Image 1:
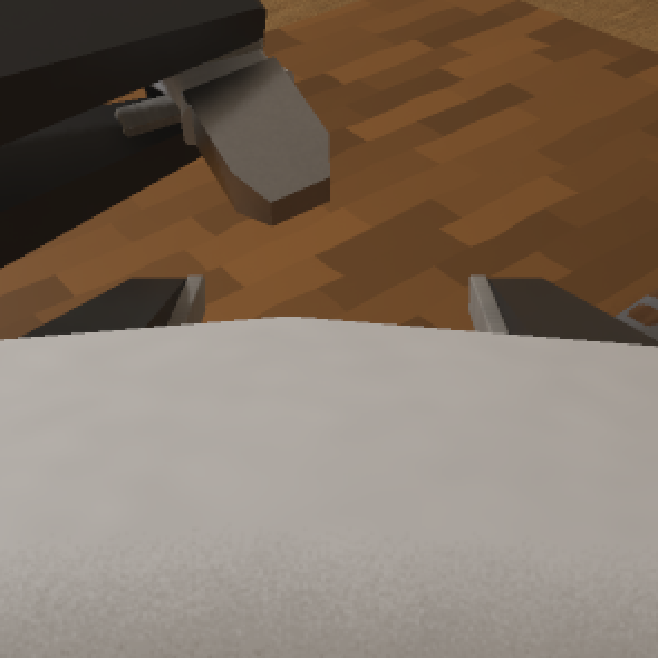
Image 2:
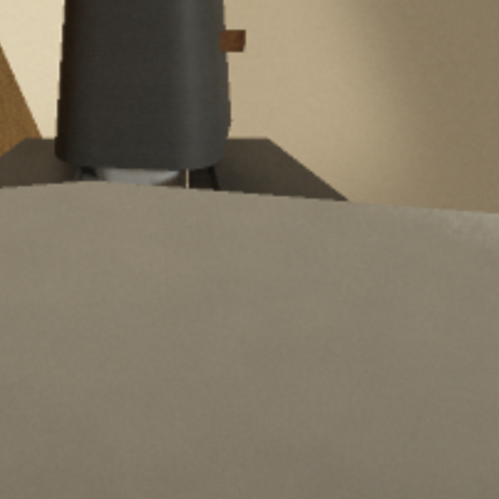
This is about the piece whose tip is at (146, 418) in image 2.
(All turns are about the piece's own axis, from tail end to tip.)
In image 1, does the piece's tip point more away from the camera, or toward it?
Toward

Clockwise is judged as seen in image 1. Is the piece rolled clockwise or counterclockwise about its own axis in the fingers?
Counterclockwise

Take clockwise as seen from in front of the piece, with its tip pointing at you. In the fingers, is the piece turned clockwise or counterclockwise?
Counterclockwise

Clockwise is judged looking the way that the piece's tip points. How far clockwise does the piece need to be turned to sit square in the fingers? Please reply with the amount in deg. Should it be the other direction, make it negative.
-8

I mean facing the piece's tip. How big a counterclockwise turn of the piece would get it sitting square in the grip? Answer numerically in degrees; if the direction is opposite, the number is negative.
-8
